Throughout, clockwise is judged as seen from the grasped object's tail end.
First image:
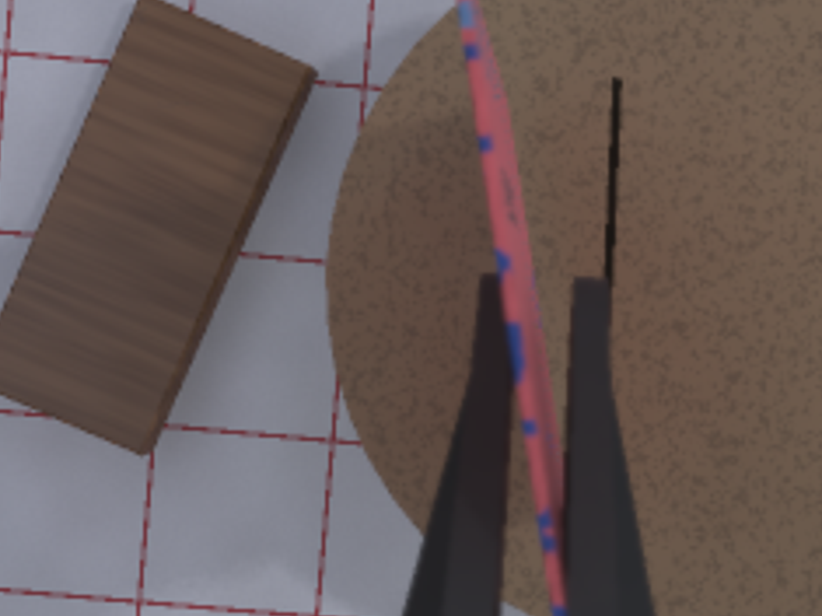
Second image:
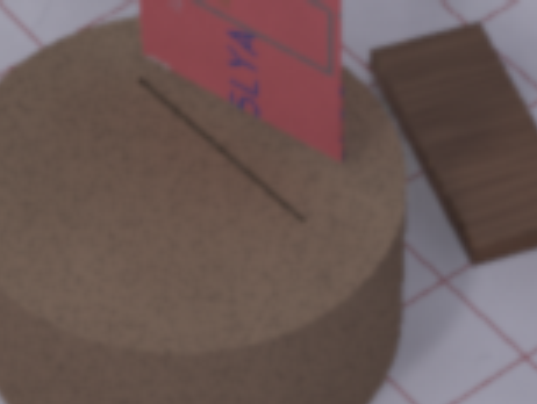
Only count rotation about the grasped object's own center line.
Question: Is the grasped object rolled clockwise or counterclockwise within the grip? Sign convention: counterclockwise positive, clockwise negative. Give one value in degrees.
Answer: 11

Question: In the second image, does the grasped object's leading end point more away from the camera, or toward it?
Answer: Away
